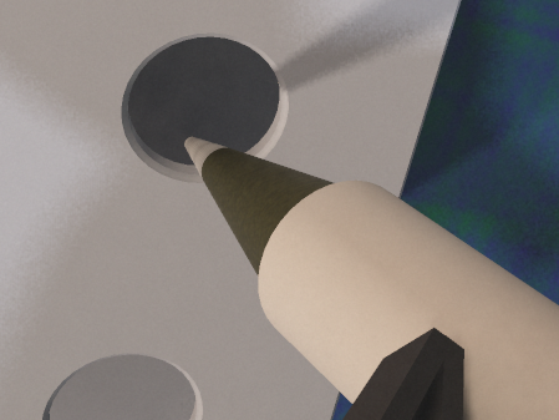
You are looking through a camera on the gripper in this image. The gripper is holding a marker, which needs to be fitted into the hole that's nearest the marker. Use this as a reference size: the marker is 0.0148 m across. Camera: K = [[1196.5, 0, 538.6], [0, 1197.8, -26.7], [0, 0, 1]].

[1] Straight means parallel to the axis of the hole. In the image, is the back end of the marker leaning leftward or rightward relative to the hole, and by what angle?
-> Rightward, 20°
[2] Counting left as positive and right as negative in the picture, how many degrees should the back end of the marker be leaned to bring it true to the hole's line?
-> 20°
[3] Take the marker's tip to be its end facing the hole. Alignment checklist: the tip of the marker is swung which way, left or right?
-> left
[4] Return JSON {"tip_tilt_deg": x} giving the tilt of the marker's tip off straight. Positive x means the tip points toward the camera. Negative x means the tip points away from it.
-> {"tip_tilt_deg": -2}
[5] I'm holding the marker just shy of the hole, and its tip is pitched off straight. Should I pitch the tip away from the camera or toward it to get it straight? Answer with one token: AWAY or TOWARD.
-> TOWARD
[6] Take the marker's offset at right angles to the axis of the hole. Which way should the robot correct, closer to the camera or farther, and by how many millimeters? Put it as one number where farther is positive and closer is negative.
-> -3 mm
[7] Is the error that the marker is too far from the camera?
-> Yes
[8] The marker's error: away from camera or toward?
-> Away from the camera.
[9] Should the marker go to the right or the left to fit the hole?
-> It should go to the right.
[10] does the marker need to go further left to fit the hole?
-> no
